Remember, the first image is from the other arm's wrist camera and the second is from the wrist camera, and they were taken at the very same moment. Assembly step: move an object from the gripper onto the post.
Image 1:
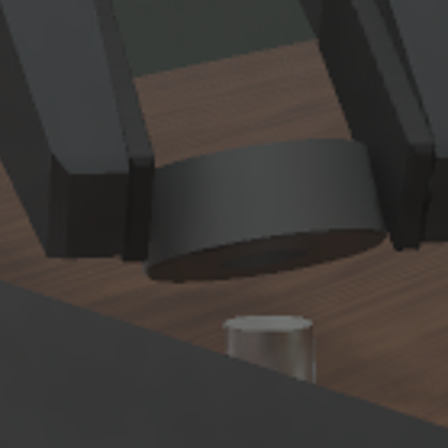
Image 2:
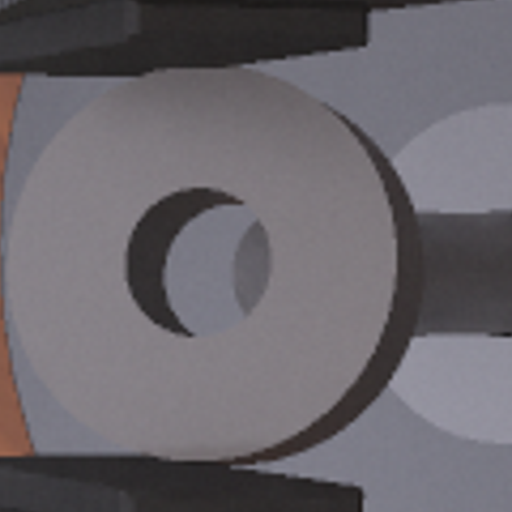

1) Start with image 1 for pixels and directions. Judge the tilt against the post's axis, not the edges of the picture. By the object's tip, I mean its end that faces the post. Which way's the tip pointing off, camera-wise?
Toward the camera.
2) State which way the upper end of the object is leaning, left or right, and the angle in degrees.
Left, 9 degrees
